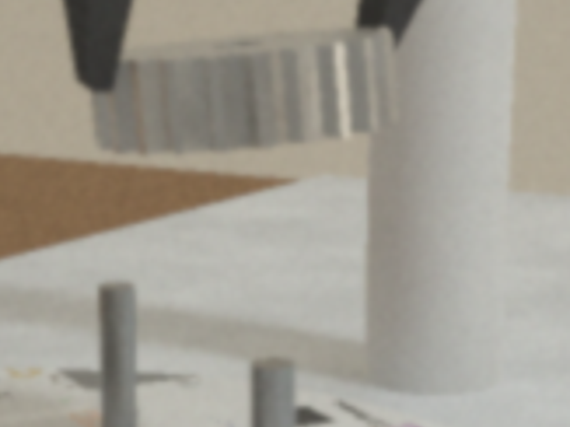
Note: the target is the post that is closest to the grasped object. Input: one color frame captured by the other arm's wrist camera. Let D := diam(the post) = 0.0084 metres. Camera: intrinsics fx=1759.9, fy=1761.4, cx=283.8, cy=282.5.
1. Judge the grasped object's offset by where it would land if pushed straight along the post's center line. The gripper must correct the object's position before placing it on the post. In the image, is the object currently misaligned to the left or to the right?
To the left
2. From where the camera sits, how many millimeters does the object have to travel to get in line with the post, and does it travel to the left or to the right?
5 mm, to the right
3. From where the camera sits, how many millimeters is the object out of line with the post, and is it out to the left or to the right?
5 mm, to the left
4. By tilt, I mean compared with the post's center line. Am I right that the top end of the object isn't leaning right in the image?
Yes
